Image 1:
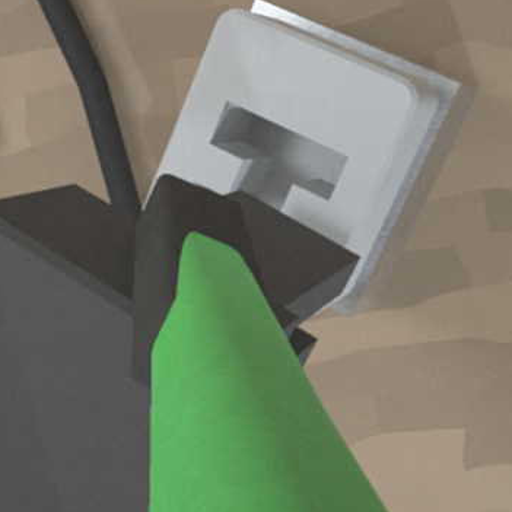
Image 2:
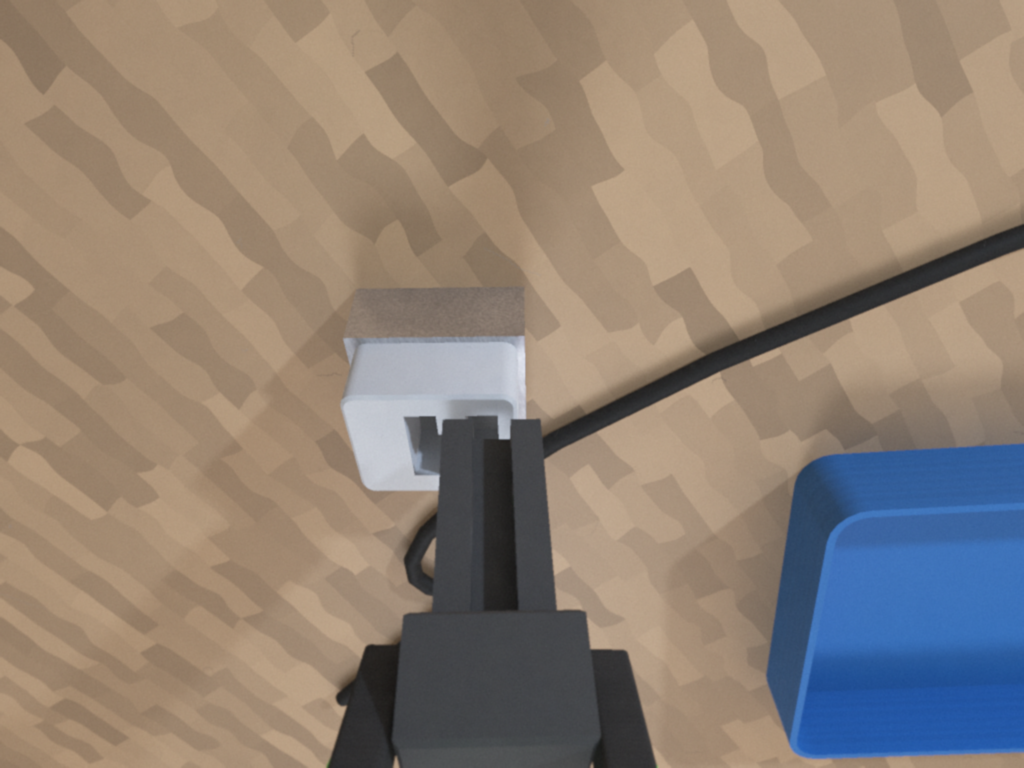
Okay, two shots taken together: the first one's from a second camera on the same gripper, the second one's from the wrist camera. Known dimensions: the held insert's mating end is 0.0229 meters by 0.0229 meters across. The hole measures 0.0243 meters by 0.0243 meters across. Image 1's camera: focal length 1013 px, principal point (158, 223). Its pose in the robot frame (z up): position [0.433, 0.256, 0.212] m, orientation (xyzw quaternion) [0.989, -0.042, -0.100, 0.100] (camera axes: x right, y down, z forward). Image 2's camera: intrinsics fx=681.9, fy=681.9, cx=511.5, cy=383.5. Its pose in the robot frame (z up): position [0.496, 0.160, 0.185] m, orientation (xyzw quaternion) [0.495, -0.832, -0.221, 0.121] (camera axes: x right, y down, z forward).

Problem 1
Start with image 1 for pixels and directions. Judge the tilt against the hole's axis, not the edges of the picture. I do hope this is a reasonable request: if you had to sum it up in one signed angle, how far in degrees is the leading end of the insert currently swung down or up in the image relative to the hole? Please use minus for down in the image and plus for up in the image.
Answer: +2°
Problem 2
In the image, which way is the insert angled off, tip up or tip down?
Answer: Tip up
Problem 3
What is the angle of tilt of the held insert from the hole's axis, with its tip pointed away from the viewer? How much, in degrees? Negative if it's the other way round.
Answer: -2
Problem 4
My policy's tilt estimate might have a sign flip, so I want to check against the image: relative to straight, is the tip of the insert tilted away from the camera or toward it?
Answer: The tip is tilted toward the camera.
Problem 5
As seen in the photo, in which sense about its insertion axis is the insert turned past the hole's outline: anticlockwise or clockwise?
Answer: clockwise
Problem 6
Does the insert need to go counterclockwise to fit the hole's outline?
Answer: Yes
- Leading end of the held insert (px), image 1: (270, 281)
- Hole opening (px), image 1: (259, 190)
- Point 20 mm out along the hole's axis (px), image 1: (218, 199)
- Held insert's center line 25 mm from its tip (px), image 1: (212, 313)
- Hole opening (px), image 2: (454, 447)
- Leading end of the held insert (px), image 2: (491, 450)
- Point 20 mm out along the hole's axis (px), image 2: (448, 508)
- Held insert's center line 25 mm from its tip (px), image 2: (492, 538)
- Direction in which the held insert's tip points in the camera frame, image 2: [-0.03, -0.69, 0.72]
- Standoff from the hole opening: 10.8 mm
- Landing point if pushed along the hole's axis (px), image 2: (492, 418)
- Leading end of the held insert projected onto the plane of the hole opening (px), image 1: (289, 272)
